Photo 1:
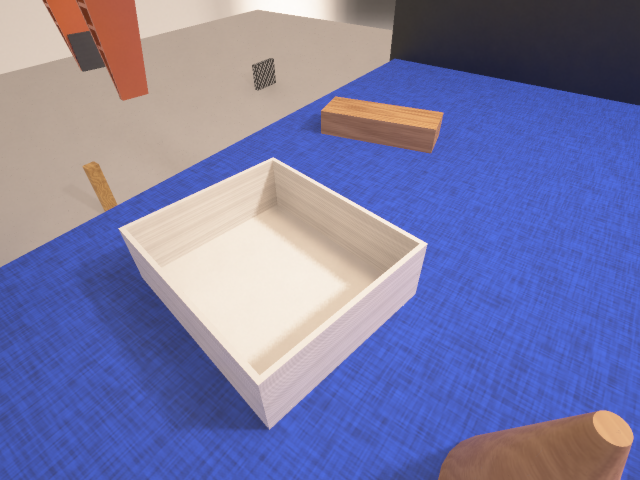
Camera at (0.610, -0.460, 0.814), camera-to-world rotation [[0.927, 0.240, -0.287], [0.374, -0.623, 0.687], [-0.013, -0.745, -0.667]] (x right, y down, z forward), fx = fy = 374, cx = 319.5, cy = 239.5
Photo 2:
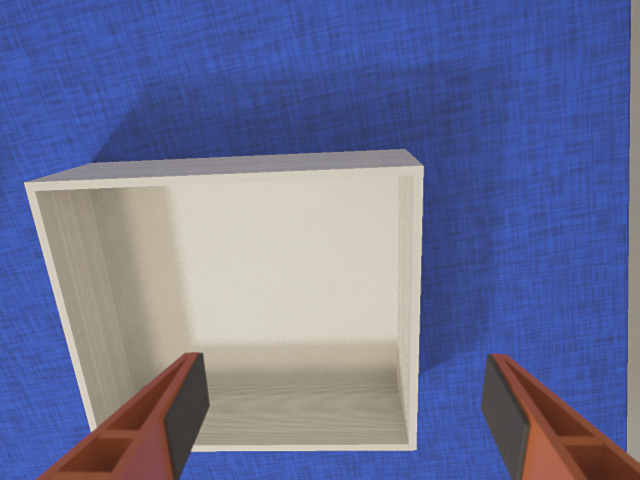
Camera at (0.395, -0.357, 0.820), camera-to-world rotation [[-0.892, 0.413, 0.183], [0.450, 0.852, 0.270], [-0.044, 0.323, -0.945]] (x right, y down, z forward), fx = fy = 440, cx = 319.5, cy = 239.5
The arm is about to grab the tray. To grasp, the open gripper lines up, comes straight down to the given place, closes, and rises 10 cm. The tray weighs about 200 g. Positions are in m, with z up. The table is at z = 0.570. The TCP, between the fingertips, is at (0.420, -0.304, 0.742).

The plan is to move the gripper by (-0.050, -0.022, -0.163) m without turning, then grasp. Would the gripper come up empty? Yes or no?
Yes
